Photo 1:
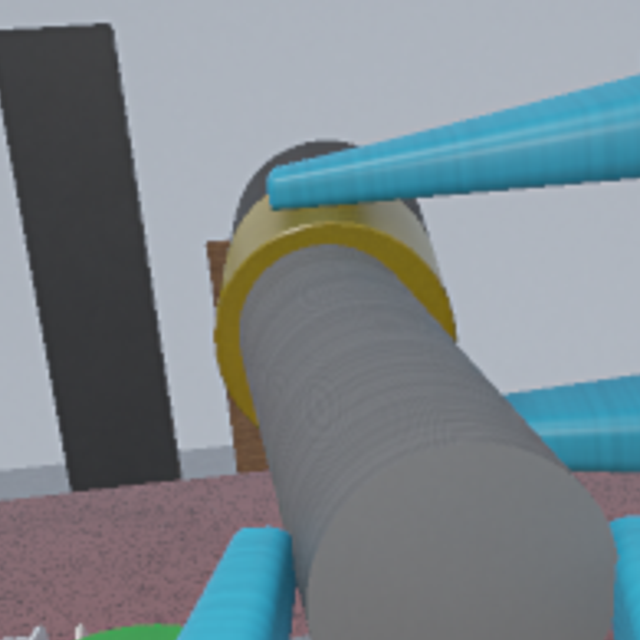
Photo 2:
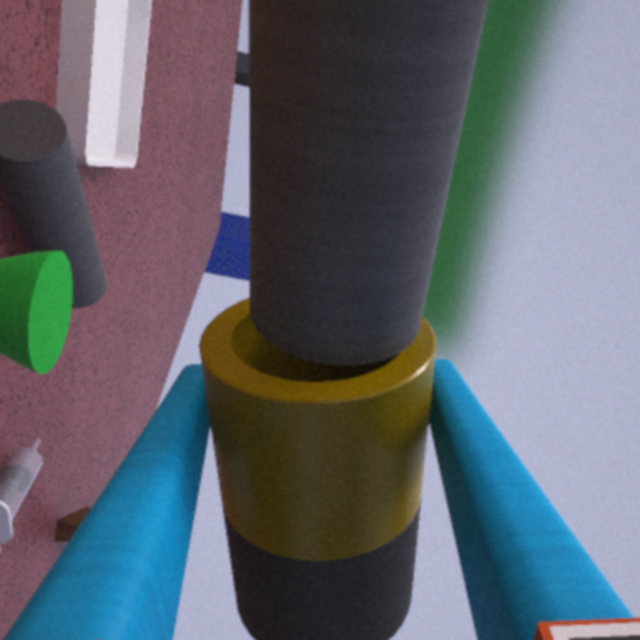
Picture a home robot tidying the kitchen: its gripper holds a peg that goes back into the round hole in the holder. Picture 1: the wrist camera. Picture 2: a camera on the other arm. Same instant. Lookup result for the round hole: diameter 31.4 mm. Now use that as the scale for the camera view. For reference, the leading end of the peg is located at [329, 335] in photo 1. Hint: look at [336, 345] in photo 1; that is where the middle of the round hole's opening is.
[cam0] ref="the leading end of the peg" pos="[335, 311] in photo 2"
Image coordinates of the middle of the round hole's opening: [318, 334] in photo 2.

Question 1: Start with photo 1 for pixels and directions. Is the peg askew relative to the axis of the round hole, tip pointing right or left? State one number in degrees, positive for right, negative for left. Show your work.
Tip at [329, 335]
50 mm back along its center line: [373, 419]
If it were straight, that would be at [335, 455]
The difference has a component of 40.1 px right
At about 7.34 px/mm, that's 40.1 / 7.34 = 5.5 mm
Its back end leans asin(5.5 / 50) = 6° that way, so its tip points left
Answer: -6

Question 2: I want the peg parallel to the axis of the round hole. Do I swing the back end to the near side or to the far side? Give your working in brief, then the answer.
Tip at [329, 335]
50 mm back along its center line: [373, 419]
If it were straight, that would be at [335, 455]
The difference has a component of 32.8 px to the near side
At about 6.8 px/mm, that's 32.8 / 6.8 = 4.8 mm
Its back end leans asin(4.8 / 50) = 6° that way, so its tip points to the far side
Answer: far side

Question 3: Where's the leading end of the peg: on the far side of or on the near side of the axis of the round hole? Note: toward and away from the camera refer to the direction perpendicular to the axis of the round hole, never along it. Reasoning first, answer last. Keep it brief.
Photo 1: tip at [329, 335], round hole at [336, 345]
Photo 2: tip at [335, 311], round hole at [318, 334]
Let g be the gap along the axis, d the offset away from photo 1's camera, and s the offset to the right in photo 1
s ≈ -1.2 mm
In photo 1 it looks -1.6 mm out along the axis: 0.33 g + 0.94 d + 0.01 s = -1.6
In photo 2 it looks 4.0 mm out along the axis: 0.87 g + 0.04 d - 0.48 s = 4.0
Solving: g = 4.1 mm, d = -3.1 mm
Answer: near side
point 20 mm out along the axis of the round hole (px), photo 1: [339, 386]
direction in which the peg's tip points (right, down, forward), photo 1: [-0.22, -0.40, 0.89]
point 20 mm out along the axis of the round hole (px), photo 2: [316, 226]
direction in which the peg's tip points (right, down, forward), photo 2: [-0.11, 0.75, 0.66]
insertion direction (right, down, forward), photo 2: [-0.01, 0.82, 0.57]
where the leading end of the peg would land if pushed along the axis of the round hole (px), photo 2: [335, 331]
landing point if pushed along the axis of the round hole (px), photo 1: [328, 328]
